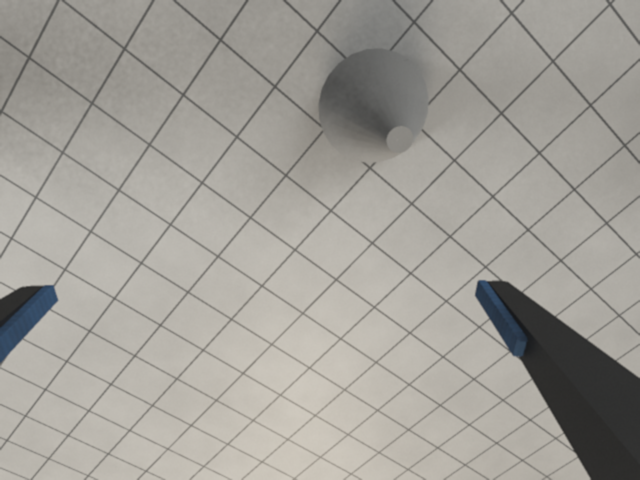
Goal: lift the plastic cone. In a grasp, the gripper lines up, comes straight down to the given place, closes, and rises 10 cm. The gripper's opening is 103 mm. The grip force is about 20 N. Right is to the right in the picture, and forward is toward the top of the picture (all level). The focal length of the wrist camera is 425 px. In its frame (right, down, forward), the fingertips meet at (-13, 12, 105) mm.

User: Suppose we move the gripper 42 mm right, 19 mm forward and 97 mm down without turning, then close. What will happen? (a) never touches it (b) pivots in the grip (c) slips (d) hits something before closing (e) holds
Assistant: e
